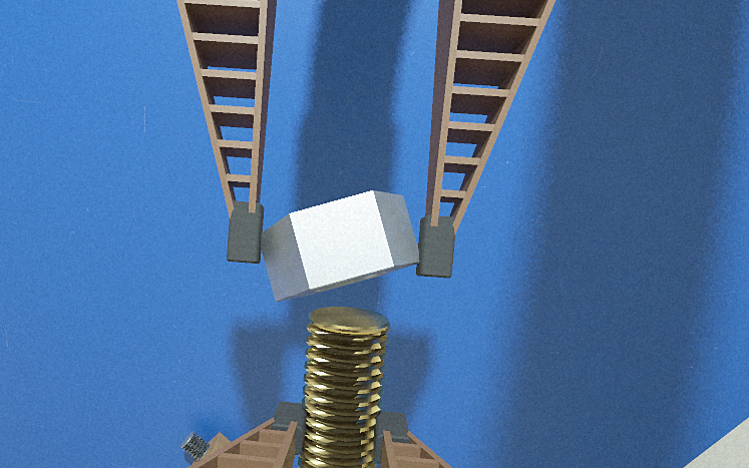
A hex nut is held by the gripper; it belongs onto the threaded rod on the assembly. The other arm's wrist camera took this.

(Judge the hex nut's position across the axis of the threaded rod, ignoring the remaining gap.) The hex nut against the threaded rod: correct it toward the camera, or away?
toward the camera

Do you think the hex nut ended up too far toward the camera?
No

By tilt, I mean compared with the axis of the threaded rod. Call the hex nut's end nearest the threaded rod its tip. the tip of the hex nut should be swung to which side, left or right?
left

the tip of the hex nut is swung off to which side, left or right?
right

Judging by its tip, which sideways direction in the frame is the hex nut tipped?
Right

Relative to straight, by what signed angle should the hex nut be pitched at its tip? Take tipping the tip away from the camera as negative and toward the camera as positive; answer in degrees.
-13.0°

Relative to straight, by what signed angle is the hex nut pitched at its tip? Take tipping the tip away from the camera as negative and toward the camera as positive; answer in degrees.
+13.0°

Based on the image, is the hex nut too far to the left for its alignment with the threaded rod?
Yes
